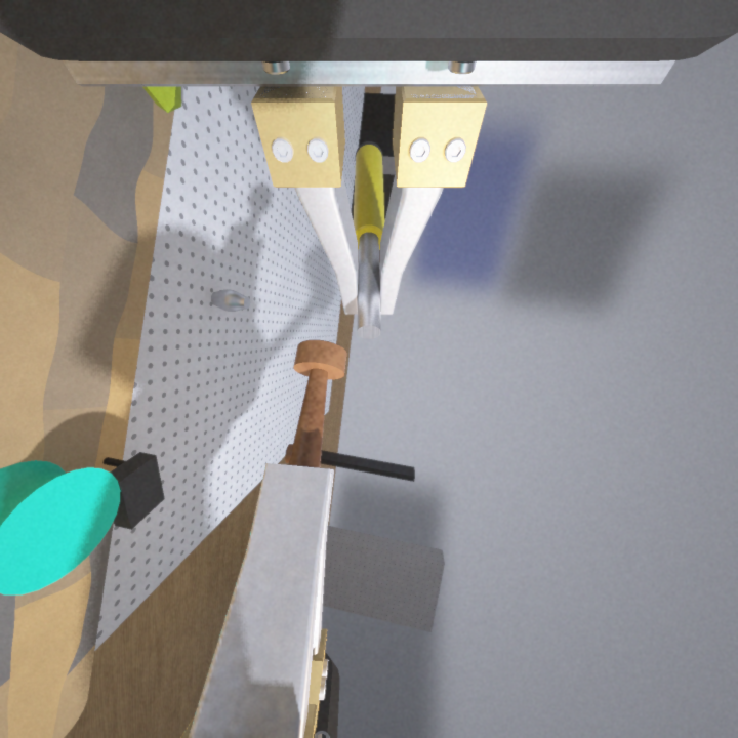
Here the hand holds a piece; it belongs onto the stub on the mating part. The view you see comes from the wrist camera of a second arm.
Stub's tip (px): [368, 332]
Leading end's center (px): [322, 350]
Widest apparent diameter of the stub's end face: 24 px
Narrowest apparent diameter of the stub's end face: 14 px
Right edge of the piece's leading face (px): [347, 353]
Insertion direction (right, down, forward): [0.00, -0.89, 0.45]
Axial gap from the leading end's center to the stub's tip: 5.2 mm
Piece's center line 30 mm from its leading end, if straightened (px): [315, 432]
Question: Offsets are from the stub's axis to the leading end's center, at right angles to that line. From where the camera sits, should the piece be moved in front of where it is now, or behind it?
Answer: in front
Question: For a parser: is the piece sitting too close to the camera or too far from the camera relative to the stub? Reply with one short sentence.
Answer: It is too far from the camera.
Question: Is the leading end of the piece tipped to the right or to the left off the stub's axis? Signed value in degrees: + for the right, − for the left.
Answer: 4
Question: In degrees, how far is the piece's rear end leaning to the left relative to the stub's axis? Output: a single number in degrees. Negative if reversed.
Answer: 4
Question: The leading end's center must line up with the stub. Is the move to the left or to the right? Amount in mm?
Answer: Right, 16.4 mm
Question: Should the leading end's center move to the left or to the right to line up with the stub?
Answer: Right
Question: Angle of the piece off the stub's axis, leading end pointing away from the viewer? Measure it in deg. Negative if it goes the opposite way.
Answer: -7
